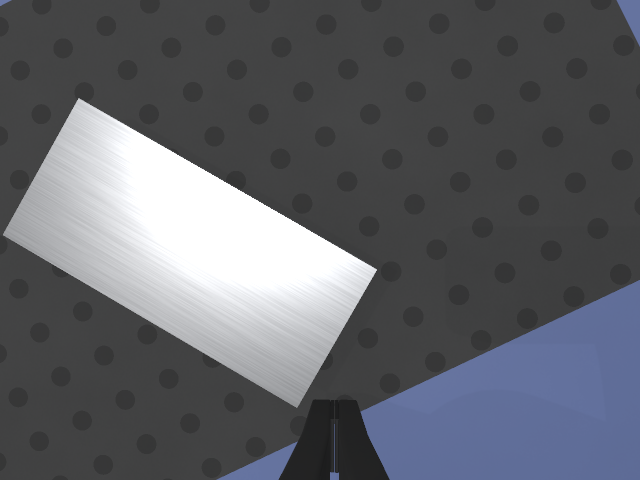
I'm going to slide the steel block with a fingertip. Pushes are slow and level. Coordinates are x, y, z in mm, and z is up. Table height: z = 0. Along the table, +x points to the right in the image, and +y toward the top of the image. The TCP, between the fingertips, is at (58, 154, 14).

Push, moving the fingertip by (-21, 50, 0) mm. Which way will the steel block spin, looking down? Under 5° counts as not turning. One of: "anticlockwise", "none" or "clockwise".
anticlockwise

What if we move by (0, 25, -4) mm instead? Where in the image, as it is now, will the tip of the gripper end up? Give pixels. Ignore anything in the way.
(334, 354)

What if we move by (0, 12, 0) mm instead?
(334, 391)

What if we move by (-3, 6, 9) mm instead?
(324, 418)

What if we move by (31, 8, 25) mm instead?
(433, 434)
